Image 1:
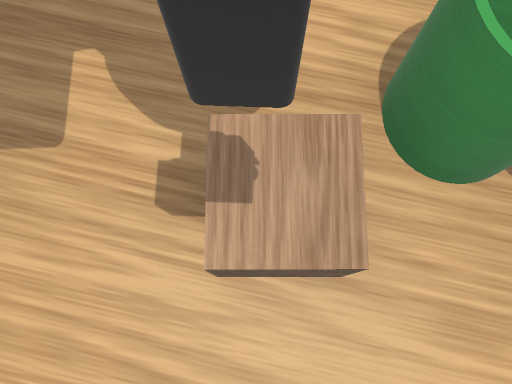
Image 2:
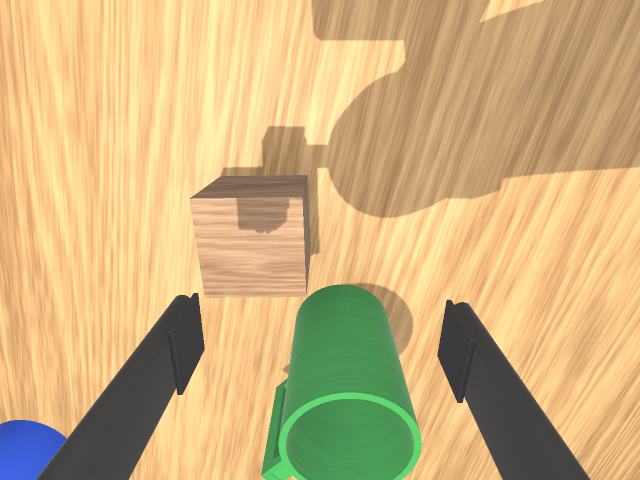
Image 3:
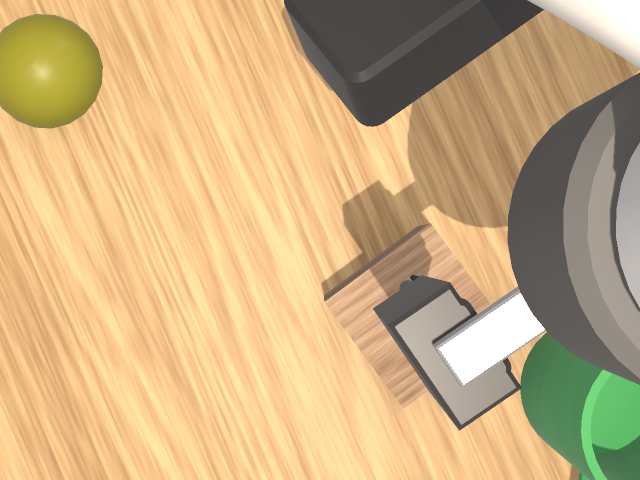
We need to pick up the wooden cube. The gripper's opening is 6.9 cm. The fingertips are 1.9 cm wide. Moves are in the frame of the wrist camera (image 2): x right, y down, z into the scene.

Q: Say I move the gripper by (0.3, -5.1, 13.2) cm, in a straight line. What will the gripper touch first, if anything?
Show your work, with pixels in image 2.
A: Path of the gripper's tip: (321, 325) to (324, 198)
Height above the table: 13.7 cm to -0.5 cm
After 8.2 cm, a finger hits the wooden cube at (254, 245).
Answer: The wooden cube

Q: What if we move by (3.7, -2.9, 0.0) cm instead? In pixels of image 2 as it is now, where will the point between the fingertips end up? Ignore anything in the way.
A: (449, 224)

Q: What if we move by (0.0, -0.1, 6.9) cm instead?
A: (320, 289)

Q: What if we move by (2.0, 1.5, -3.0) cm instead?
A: (418, 433)

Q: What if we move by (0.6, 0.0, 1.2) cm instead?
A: (338, 315)

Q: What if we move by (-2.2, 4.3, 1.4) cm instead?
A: (254, 445)

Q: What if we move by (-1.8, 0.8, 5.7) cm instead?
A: (280, 311)

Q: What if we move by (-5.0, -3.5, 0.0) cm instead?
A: (146, 203)

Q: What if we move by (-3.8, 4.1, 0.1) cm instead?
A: (189, 463)
